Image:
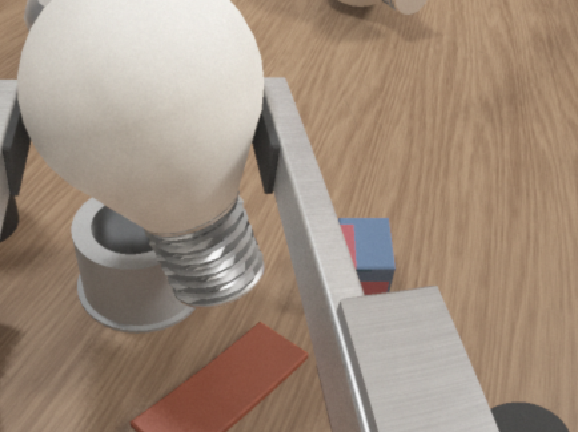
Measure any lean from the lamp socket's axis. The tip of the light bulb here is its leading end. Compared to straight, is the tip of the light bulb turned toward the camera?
Yes
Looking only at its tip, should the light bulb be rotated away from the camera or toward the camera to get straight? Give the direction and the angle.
Away from the camera, 12°
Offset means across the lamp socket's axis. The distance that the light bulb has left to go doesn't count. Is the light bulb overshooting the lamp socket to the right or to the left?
right
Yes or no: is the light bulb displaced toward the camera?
Yes
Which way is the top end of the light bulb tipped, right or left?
It's tipped left.
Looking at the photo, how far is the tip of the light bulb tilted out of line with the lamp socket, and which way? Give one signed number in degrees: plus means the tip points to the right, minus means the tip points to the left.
16°
